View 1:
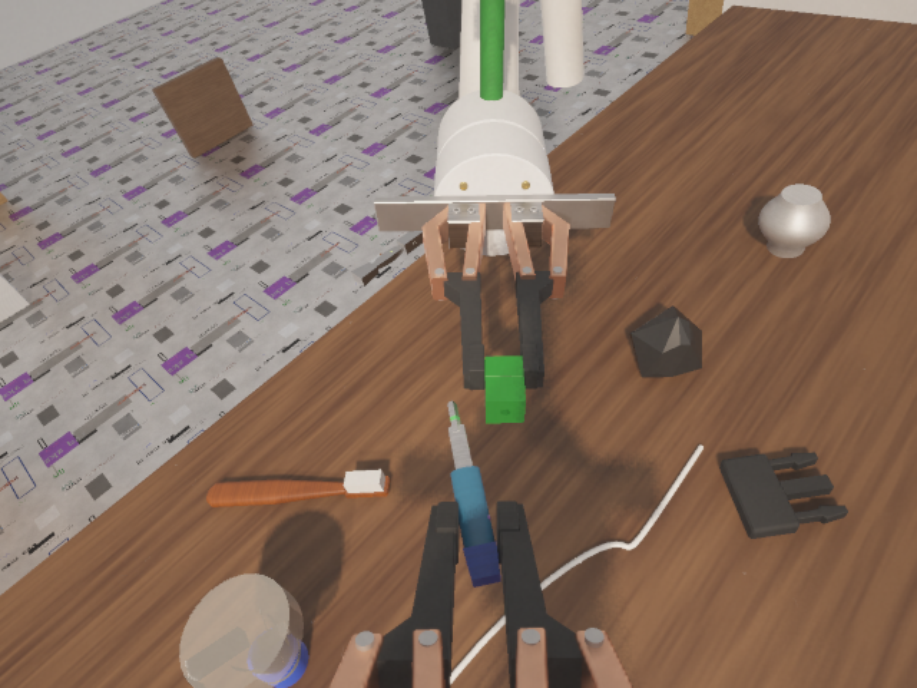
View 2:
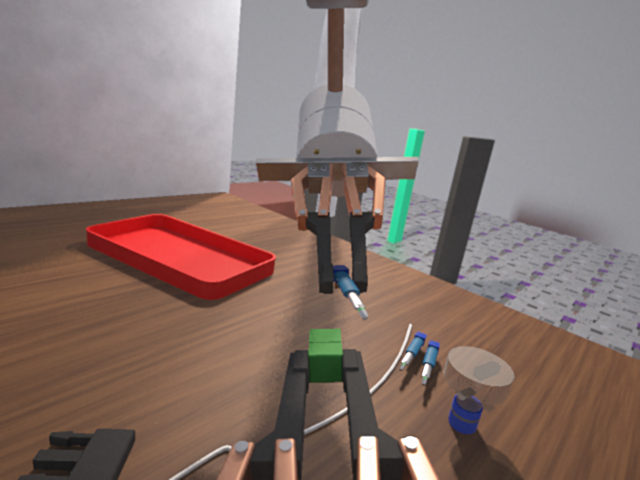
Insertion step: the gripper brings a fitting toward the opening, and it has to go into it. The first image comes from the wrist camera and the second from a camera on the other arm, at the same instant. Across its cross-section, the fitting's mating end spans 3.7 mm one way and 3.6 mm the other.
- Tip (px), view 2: (365, 318)
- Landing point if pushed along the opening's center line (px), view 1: (451, 396)
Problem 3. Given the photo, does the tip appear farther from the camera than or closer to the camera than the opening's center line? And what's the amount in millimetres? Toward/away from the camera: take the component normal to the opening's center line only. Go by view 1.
Closer, 12 mm
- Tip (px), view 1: (451, 402)
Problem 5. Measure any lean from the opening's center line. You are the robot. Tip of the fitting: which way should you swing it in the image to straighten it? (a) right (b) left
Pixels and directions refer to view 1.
a
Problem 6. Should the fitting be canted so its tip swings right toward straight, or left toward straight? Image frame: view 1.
Right
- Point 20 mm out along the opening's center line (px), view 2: (325, 323)
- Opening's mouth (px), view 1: (505, 412)
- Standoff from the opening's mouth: 3 mm
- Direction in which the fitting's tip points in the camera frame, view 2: [0.19, 0.31, -0.93]
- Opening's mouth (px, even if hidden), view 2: (325, 342)
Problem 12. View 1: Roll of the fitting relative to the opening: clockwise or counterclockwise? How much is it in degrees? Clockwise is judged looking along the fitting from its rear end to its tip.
Unclear from this view: probably between 30° clockwise and 8° counterclockwise. A closer look or another angle would help.
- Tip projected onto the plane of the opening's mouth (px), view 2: (366, 321)
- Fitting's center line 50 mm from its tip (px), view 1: (475, 522)
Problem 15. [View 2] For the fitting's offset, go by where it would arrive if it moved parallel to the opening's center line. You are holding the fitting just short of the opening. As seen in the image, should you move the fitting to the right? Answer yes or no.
No
